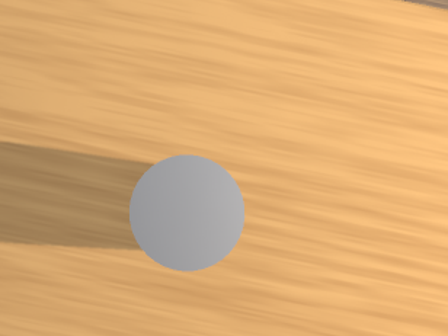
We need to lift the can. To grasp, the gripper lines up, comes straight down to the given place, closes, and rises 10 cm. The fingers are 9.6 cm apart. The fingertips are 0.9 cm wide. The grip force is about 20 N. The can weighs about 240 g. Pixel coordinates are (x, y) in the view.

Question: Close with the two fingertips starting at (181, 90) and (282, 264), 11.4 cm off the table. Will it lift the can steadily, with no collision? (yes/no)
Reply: no
